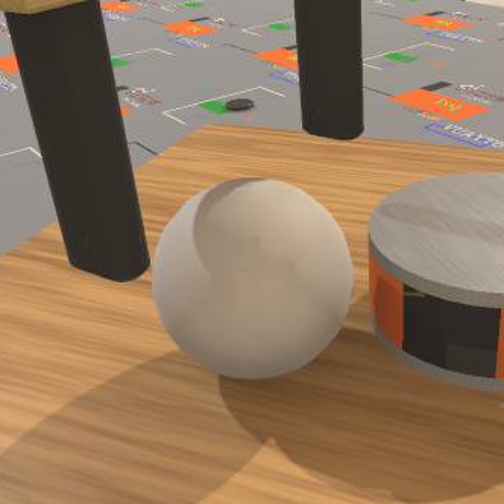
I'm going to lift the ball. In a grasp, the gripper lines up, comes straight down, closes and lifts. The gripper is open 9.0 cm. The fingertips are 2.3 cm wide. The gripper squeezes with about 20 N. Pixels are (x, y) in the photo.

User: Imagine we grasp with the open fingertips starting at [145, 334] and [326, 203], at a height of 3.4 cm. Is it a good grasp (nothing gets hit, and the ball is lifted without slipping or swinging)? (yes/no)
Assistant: yes
